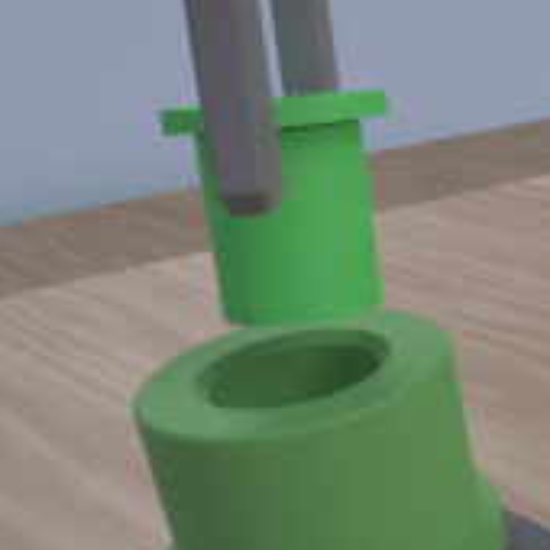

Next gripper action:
Tilt the held bushing's tail end 5 degrees left and 9 degrees towards the camera, pivoting on its leading end. Shift the held bushing 2.2 mm left and 1.0 mm away from the camera. Then guide it straight in.
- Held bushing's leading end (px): (303, 309)
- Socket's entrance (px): (292, 366)
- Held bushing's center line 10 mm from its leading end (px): (288, 199)
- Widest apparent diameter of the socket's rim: 176 px
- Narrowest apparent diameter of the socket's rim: 61 px
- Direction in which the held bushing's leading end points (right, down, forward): [0.08, 0.95, 0.31]
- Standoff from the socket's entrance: 5.6 mm
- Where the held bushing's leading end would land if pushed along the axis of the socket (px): (316, 365)
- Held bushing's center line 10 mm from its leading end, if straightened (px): (278, 203)
